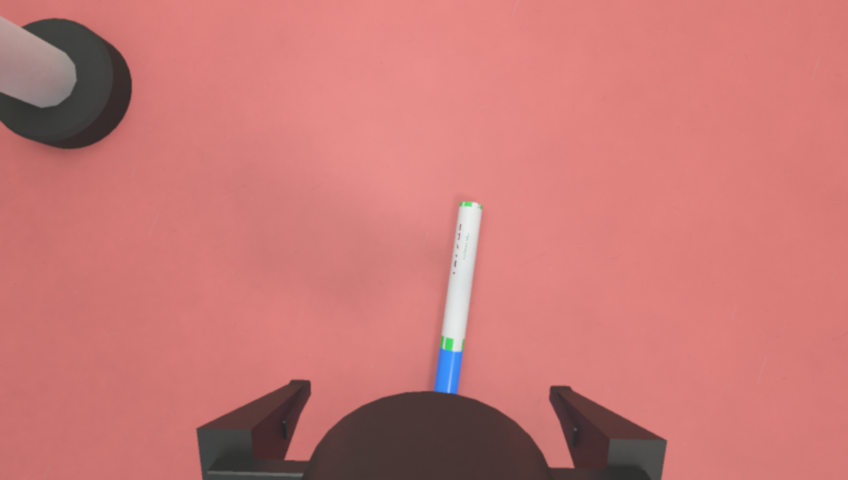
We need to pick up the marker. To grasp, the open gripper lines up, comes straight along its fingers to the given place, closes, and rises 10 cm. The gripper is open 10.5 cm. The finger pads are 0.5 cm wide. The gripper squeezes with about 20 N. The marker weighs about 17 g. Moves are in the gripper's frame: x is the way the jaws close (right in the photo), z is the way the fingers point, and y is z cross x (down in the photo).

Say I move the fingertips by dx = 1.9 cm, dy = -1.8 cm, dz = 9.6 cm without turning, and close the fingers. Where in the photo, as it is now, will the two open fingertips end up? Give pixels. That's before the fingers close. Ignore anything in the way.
(381, 282) and (536, 285)

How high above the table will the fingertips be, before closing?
1.1 cm

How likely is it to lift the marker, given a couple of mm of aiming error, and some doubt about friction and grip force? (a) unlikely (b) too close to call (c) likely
b

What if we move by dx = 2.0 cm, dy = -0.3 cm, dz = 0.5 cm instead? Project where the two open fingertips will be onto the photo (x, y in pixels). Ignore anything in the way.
(357, 375) and (589, 380)

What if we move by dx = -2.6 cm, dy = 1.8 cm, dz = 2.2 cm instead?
(276, 393) and (482, 398)
